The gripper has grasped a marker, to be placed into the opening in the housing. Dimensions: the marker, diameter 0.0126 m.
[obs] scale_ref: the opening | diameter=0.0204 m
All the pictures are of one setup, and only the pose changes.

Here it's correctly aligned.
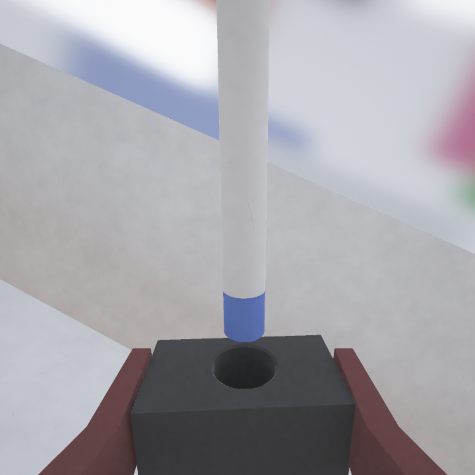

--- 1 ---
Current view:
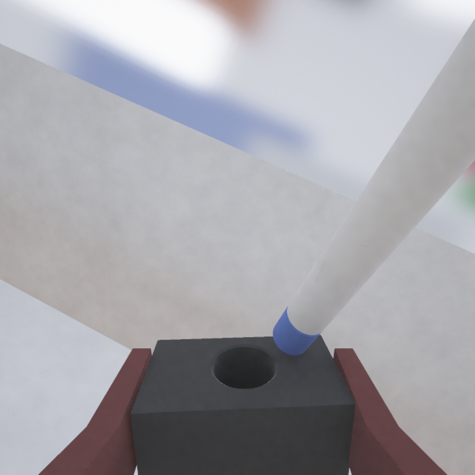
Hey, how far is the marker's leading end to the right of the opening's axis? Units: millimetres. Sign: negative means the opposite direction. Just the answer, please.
+14.7
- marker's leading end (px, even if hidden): [289, 338]
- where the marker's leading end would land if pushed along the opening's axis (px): [289, 350]
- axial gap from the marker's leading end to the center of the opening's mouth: 4.9 mm
